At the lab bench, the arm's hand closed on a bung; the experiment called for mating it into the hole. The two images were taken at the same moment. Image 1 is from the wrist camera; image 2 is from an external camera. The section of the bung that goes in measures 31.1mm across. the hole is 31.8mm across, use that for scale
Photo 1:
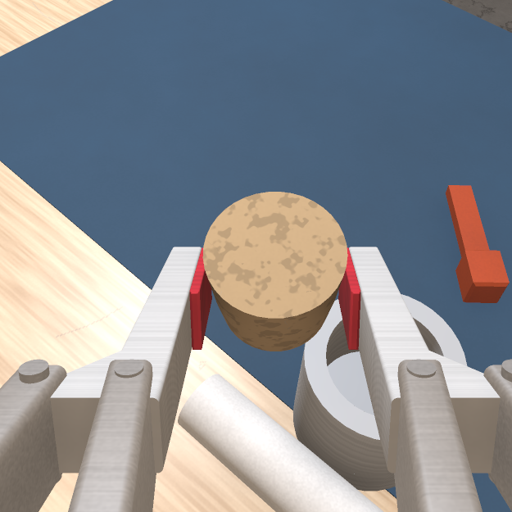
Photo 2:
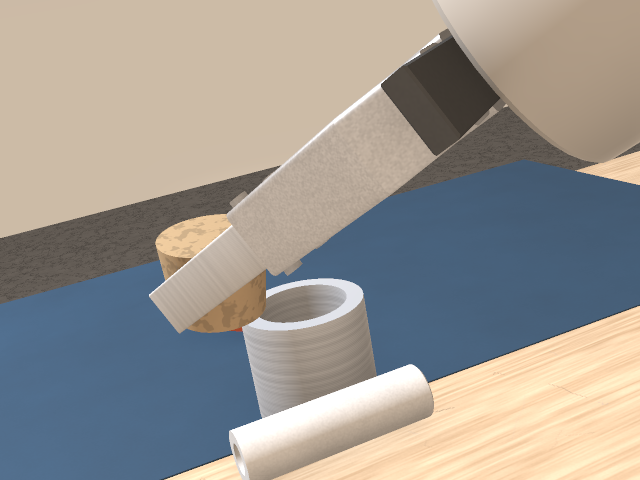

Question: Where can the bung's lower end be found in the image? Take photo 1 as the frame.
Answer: (275, 300)
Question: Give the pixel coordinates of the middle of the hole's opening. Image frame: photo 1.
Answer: (385, 359)
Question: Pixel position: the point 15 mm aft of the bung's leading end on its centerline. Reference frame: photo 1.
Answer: (275, 273)
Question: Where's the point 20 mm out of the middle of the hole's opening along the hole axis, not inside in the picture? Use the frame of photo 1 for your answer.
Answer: (401, 321)
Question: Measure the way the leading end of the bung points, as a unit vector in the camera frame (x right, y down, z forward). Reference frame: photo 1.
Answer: [0.00, 0.56, 0.83]
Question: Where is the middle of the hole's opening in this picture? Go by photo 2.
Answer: (301, 302)
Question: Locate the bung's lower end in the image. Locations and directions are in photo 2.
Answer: (221, 309)
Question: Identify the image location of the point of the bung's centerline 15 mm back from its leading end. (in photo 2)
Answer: (215, 267)
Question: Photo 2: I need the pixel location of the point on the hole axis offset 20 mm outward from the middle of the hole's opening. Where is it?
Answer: (291, 248)
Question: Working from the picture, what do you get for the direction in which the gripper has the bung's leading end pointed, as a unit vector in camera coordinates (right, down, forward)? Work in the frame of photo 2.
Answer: [0.09, 0.91, 0.40]
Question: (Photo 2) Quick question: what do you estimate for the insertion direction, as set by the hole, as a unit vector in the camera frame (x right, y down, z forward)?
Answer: [0.17, 0.94, 0.30]
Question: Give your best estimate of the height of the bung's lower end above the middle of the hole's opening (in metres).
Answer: 0.011 m
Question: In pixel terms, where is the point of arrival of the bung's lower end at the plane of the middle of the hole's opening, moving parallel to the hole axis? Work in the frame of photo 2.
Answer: (228, 339)
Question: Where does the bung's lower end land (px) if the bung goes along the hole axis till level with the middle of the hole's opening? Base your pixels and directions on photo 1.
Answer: (273, 320)
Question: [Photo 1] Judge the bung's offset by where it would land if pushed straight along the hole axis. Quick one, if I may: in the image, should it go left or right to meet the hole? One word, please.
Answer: right
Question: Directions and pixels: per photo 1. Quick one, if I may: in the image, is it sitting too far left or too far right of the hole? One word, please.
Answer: left
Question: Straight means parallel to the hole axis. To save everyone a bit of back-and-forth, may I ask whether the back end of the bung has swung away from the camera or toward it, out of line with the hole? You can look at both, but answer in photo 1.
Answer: Toward
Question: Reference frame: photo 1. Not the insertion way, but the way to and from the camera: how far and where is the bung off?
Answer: 3 mm too far from the camera
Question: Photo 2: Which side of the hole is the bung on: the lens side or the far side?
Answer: the lens side
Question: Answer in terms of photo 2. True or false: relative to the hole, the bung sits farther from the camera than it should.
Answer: False
